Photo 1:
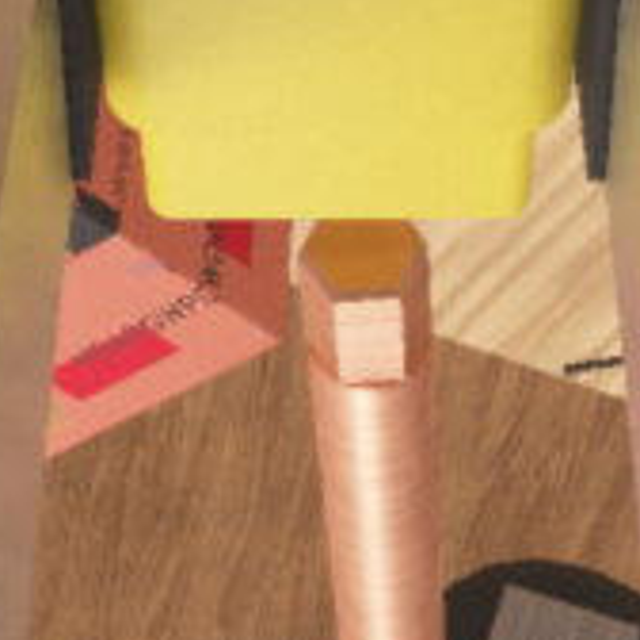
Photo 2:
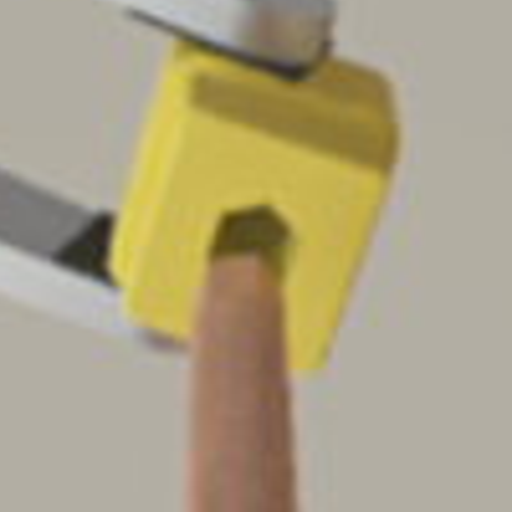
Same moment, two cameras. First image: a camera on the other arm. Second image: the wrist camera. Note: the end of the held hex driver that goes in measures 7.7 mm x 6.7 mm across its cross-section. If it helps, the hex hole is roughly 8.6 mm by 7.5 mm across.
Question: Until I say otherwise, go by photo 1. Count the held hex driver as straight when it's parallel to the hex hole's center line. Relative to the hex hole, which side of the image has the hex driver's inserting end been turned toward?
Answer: Left
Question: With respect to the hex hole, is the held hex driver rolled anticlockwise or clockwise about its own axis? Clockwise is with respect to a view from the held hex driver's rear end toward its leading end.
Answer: Clockwise
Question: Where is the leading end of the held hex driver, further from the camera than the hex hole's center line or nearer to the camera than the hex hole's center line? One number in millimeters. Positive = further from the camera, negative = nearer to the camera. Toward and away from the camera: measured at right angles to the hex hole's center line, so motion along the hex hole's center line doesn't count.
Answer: -1.8
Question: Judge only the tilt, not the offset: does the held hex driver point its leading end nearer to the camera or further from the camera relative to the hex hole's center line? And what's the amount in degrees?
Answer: 0°
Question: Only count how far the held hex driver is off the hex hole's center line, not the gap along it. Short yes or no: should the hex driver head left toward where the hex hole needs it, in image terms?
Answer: Yes
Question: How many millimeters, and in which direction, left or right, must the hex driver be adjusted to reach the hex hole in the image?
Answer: 1.4 mm, left
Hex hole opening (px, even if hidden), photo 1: (339, 69)
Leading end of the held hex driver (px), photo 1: (362, 245)
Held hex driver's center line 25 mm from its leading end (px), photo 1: (377, 445)
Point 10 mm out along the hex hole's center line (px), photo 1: (339, 168)
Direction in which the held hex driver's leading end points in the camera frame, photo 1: [-0.05, -0.67, -0.74]
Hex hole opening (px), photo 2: (253, 248)
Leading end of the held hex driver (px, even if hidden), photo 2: (237, 295)
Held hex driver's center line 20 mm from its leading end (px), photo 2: (239, 386)
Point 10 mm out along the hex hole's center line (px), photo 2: (253, 291)
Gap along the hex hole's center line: 15.4 mm
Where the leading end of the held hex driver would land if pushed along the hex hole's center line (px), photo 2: (238, 227)
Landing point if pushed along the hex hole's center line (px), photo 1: (364, 97)
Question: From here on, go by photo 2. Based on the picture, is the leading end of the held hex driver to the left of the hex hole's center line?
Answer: Yes
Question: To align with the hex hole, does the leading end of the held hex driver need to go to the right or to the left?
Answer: Right
